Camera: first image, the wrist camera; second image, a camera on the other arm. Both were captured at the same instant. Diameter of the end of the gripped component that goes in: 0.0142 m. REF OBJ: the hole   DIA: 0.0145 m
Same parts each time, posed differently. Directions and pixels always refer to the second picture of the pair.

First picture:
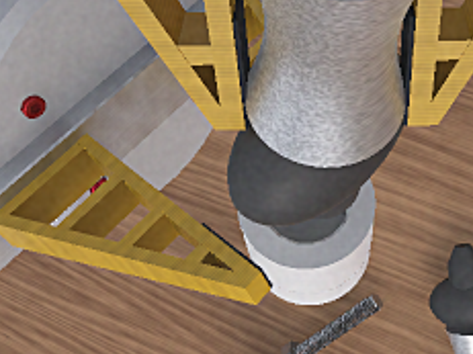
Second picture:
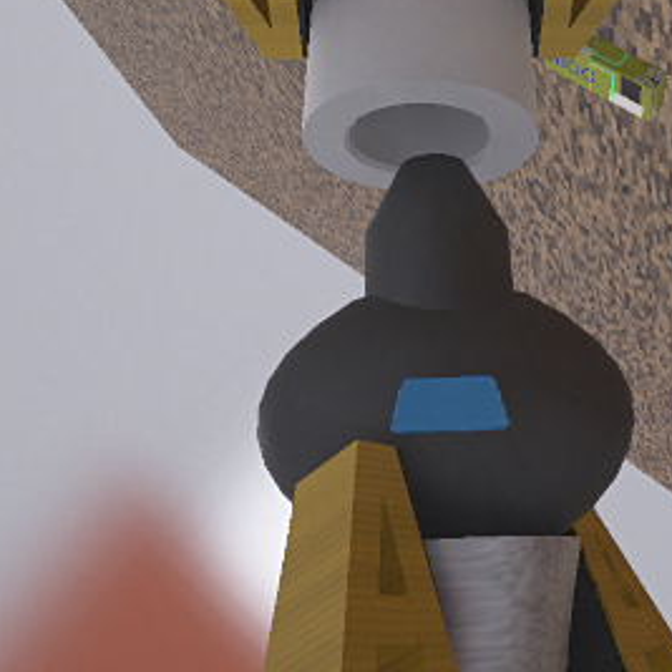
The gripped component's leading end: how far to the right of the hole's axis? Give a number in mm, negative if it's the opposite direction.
1.3
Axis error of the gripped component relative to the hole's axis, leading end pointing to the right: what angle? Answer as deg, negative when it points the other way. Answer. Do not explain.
-2
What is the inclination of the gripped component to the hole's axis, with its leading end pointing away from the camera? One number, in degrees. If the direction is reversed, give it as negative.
-2
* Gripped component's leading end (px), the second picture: (432, 167)
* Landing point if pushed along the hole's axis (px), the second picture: (432, 147)

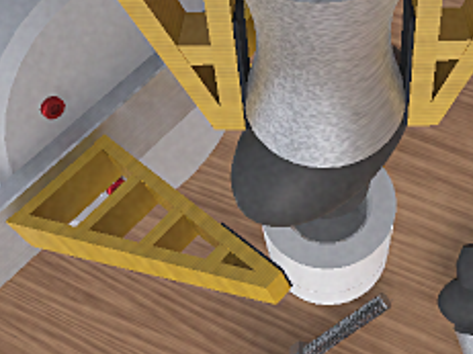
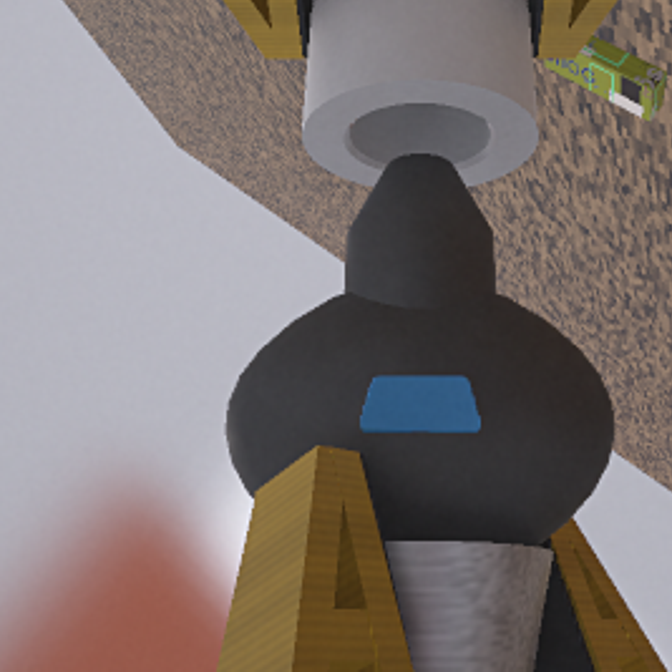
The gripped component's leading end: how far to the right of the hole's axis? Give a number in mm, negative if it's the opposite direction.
0.0
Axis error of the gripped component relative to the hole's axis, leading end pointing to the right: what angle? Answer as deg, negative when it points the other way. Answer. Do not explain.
0
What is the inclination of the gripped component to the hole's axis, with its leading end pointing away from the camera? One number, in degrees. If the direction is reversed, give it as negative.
0
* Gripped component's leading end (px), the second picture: (420, 169)
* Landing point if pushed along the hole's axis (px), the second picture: (420, 141)

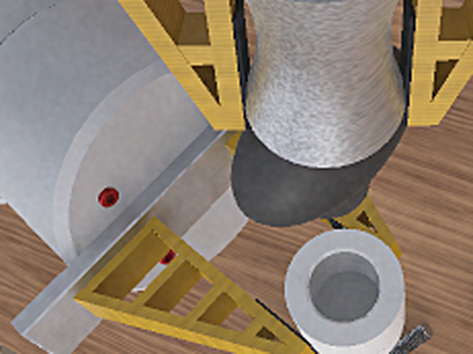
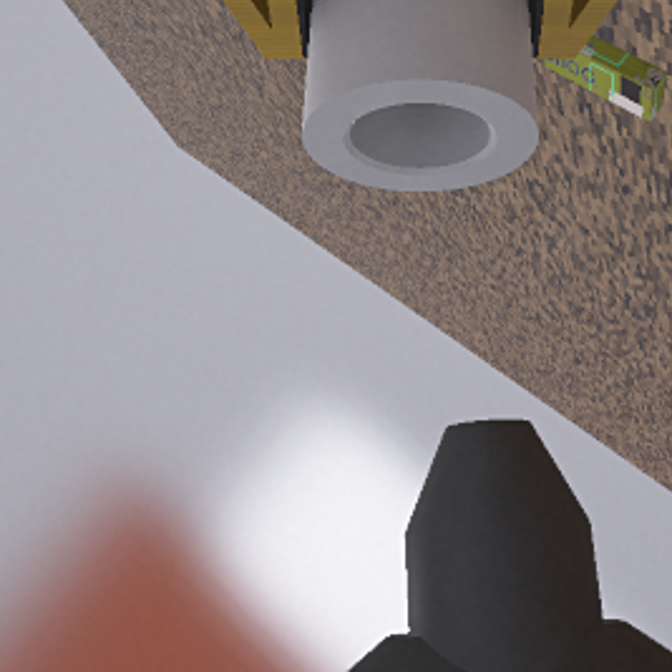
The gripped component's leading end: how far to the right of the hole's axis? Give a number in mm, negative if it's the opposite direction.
5.6
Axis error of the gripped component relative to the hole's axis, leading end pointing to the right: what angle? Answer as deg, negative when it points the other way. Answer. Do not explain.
-3
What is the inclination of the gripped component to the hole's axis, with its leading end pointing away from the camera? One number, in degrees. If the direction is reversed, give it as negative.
-4
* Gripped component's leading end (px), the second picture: (488, 425)
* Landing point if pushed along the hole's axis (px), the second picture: (476, 115)

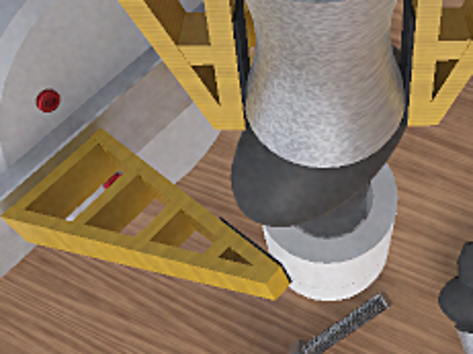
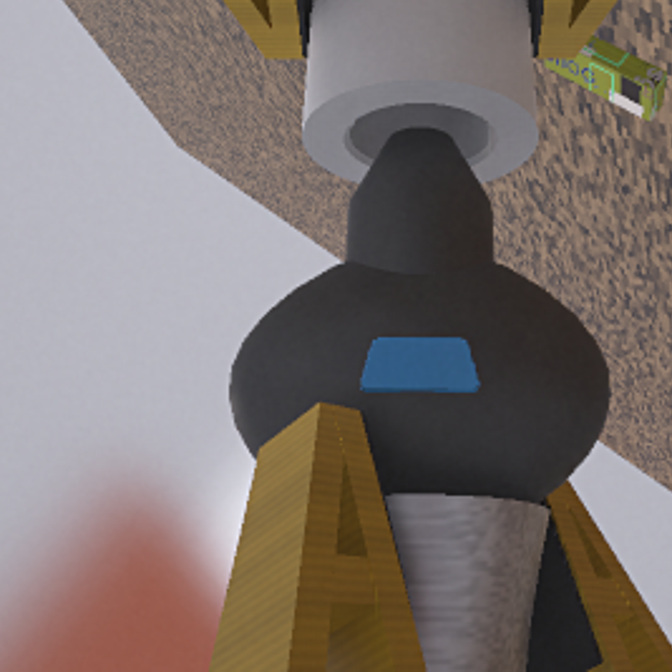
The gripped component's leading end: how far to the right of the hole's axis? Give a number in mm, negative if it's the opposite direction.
0.0
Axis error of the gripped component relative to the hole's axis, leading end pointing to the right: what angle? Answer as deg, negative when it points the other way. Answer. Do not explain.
0
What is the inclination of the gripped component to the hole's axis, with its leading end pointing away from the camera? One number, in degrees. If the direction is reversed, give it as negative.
0
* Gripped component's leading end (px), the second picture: (420, 143)
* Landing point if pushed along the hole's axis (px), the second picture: (420, 141)

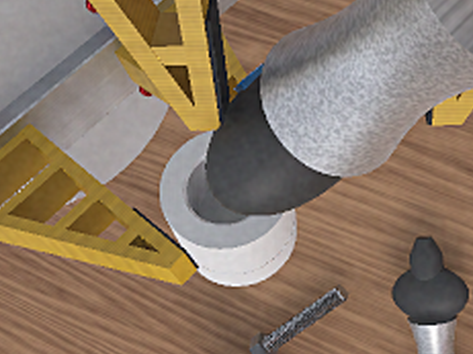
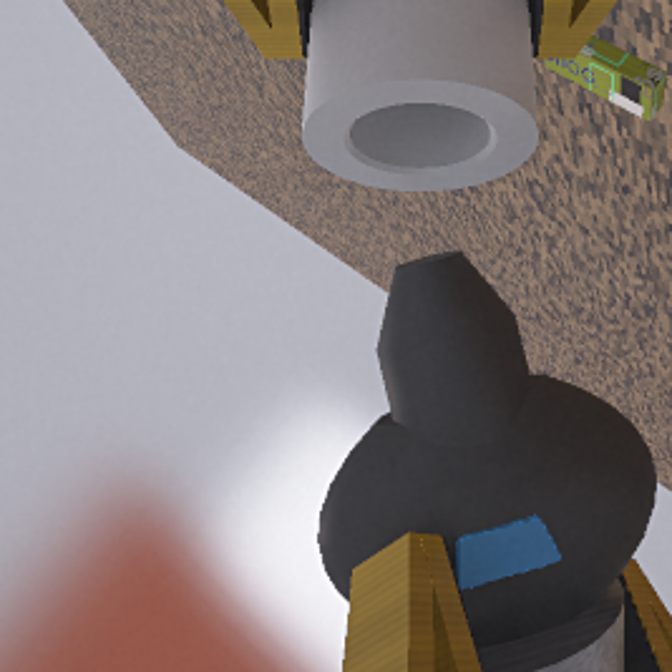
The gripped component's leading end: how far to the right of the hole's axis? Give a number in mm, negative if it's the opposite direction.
0.7
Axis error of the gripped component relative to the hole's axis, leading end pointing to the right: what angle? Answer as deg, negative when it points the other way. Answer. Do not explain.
-14
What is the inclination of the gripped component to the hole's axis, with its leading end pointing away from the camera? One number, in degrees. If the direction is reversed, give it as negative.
-26
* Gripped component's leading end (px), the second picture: (427, 259)
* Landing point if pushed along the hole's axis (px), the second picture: (427, 161)
